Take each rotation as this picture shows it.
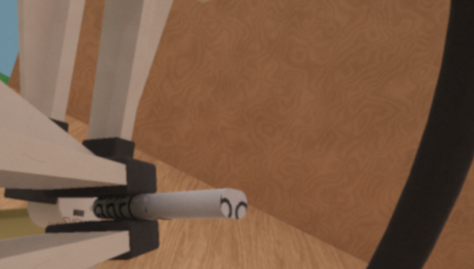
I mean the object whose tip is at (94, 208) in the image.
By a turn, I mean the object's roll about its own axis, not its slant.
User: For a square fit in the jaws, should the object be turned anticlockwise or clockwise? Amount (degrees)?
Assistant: anticlockwise, 9°

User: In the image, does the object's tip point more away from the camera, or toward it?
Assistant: away
